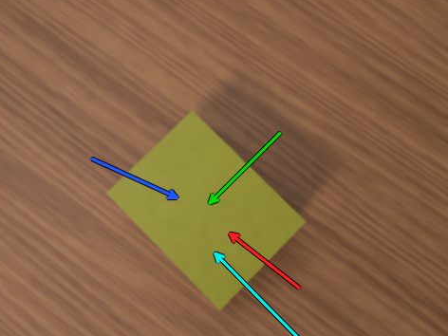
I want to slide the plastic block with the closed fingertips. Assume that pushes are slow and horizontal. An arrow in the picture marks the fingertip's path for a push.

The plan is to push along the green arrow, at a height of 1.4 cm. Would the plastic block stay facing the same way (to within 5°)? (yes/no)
yes
